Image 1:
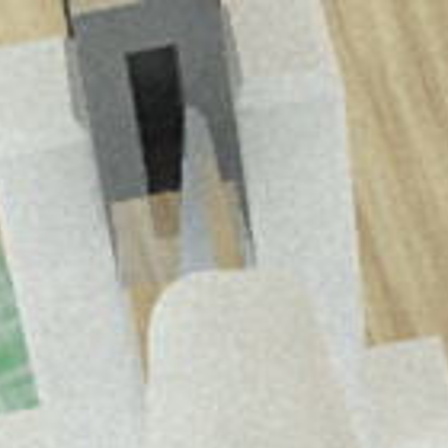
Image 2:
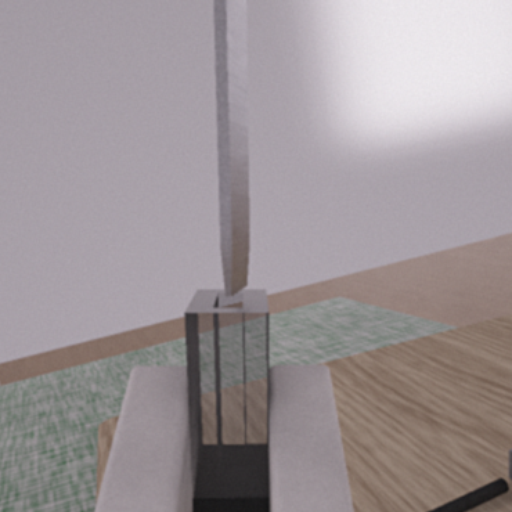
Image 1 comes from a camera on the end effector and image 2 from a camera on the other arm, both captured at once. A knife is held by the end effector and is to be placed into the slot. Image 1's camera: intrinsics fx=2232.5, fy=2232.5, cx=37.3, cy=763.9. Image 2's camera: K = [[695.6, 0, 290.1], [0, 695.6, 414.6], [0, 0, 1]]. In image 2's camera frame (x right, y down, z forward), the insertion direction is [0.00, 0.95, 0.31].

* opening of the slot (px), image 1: x=166, y=144
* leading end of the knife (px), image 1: x=187, y=179
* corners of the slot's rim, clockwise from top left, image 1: x=124, y=53, x=176, y=43, x=206, y=230, x=155, y=240
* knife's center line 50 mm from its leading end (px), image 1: x=224, y=361
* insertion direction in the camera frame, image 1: [0.00, -0.51, 0.86]
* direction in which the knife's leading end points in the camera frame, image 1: [0.00, -0.51, 0.86]
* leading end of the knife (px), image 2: x=236, y=291
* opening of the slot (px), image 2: x=229, y=299
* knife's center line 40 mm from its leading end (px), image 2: x=231, y=42
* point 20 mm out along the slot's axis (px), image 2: x=226, y=185
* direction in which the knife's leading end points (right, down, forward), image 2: [0.00, 0.95, 0.31]
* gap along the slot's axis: 2.0 mm
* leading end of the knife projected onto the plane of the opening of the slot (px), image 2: x=237, y=302
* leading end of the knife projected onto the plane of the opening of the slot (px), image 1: x=186, y=173
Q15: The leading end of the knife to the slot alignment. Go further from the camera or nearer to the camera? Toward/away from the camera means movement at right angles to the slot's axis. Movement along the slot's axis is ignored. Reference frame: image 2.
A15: further
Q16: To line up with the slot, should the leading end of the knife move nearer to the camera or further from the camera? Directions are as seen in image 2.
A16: further
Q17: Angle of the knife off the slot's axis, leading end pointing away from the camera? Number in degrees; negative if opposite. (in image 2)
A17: 0
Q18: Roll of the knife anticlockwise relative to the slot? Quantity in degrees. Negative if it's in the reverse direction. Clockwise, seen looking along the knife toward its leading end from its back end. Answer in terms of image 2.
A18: -11
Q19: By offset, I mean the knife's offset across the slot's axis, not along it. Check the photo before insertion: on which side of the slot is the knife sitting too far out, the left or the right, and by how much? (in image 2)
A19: The right, 1.4 mm
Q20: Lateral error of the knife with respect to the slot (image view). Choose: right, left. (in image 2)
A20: Right
